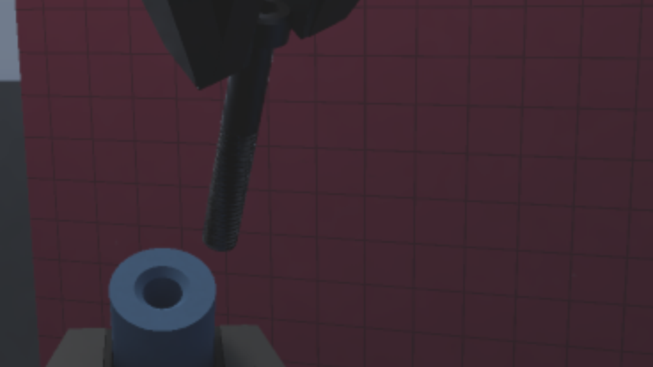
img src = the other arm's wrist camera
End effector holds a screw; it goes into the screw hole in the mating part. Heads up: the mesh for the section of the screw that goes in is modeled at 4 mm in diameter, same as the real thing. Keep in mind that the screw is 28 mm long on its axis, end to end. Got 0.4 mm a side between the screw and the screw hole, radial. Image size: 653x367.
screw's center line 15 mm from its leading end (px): [239, 125]
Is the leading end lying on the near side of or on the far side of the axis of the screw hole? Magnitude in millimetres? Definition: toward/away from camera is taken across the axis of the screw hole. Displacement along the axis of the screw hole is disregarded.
near side, 1.6 mm
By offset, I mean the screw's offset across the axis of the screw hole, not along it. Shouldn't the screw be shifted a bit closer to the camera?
No
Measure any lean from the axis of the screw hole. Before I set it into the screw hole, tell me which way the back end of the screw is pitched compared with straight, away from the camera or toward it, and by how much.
Away from the camera by 4.9°
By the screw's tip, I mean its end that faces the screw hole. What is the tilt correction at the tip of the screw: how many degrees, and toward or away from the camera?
4.9° away from the camera
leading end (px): [219, 240]
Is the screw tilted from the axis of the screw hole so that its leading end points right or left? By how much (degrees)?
left, 6.7 degrees
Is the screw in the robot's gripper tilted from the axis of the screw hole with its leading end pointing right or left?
left
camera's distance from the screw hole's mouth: 10.3 cm
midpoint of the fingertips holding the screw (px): [257, 32]
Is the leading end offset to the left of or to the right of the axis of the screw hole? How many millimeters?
right, 6.4 mm
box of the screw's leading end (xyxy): [201, 228, 237, 253]
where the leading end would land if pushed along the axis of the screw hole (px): [217, 299]
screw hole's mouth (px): [162, 287]
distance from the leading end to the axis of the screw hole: 6.6 mm
